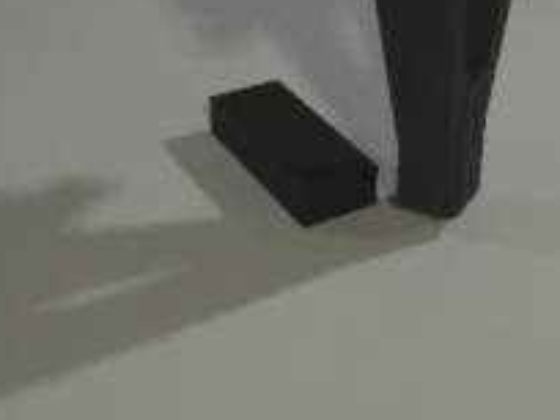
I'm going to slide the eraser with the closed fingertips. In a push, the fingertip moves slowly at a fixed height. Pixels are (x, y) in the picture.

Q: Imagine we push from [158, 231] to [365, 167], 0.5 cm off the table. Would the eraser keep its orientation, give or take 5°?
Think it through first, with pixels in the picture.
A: In the picture, it goes mostly right.
The center of mass is at [289, 148].
The push's line passes below the center of mass.
Pushing right, below the center of mass, turns it counterclockwise.
Answer: No.
